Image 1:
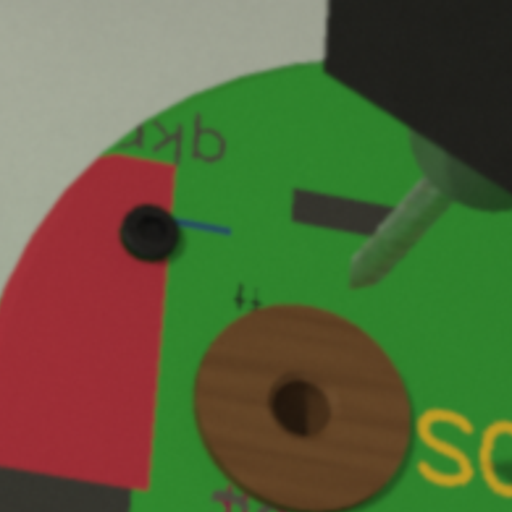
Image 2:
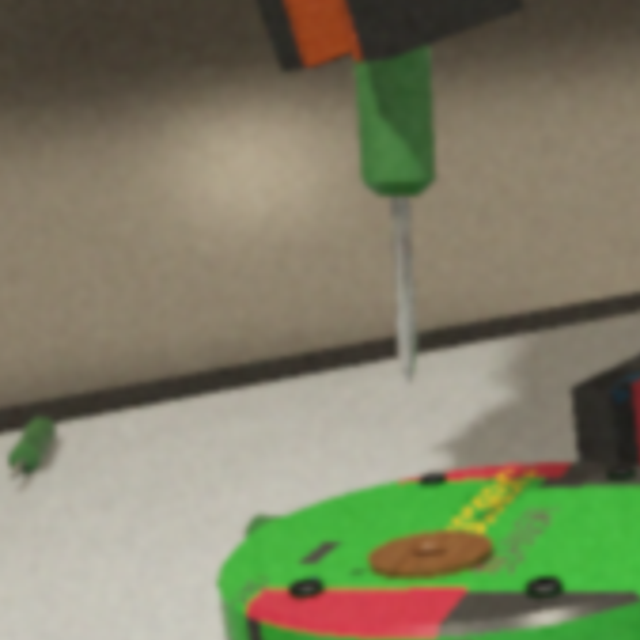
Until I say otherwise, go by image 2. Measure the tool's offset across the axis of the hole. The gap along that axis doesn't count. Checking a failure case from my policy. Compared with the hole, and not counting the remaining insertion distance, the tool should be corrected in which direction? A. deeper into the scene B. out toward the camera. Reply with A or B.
A

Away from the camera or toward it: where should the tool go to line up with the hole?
Away from it

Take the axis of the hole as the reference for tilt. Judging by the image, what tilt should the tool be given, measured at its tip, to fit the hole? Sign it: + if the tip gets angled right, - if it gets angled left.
4.0°

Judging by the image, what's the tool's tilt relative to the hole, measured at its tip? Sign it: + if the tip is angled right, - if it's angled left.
-4.0°

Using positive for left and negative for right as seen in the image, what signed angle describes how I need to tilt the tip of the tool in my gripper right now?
-4.0°
